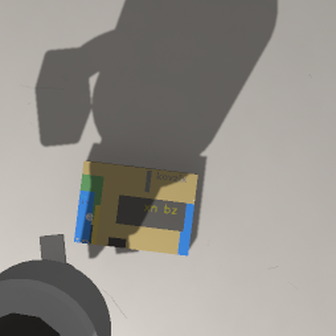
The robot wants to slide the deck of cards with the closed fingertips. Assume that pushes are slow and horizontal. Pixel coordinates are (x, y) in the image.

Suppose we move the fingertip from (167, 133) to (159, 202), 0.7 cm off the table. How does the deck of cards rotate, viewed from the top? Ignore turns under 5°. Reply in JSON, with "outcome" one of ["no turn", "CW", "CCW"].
{"outcome": "CW"}

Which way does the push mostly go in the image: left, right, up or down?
down
